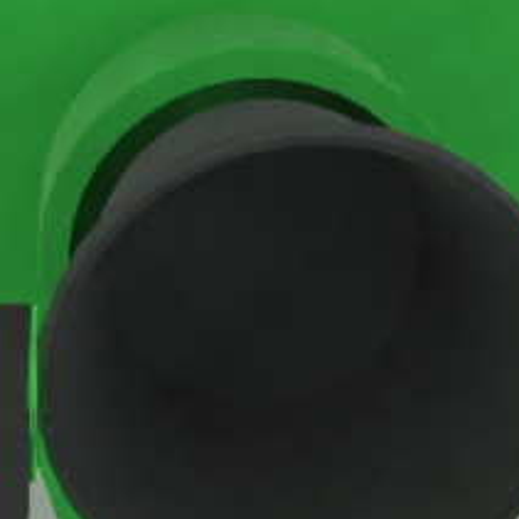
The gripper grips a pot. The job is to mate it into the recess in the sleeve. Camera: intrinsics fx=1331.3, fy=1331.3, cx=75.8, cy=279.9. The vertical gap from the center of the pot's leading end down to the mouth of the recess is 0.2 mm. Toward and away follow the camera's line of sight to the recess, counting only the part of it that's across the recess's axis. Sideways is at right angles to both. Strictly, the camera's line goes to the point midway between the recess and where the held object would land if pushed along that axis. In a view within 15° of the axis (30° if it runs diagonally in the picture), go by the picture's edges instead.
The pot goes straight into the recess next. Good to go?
Yes. It's lined up and straight, so slide it straight in.
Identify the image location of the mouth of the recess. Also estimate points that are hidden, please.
(253, 260)
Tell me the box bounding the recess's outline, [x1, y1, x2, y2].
[69, 79, 438, 424]
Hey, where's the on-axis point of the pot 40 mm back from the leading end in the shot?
(306, 387)
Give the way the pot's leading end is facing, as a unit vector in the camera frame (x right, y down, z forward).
[0.00, -0.36, 0.93]
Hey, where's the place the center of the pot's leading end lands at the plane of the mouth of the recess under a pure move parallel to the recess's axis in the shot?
(260, 259)
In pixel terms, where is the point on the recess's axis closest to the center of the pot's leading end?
(253, 260)
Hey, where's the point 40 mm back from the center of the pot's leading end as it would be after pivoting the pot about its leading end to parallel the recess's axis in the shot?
(307, 387)
